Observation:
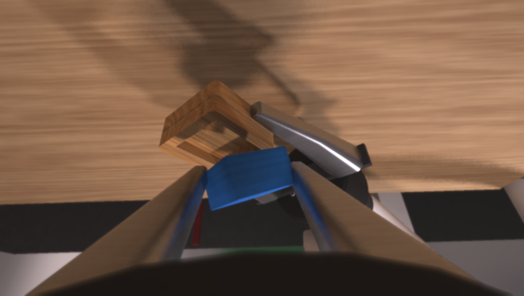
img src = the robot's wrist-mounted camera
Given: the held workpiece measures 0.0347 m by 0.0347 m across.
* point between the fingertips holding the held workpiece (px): [248, 172]
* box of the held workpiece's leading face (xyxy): [203, 145, 283, 174]

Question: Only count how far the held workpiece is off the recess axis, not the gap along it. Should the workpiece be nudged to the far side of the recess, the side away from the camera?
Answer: Yes

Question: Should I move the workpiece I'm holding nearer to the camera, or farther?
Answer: I should move it farther.

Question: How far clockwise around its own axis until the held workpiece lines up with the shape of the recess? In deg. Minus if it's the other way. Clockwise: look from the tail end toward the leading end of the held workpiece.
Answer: 22.9
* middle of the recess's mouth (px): [217, 149]
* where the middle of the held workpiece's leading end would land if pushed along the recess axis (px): [242, 136]

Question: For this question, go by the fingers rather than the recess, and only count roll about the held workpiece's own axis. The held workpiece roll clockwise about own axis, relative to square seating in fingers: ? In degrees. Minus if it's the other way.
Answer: 28.3
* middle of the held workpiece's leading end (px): [242, 160]
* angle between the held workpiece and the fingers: 61.6°

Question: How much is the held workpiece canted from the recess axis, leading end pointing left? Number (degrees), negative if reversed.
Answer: 17.4

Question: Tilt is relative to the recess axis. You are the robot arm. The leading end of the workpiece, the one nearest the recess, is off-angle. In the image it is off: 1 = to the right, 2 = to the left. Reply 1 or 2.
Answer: 2
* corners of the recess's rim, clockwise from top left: [175, 149], [214, 123], [258, 150], [219, 169]

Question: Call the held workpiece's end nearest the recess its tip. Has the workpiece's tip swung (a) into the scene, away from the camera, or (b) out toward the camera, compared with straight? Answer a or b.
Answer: b
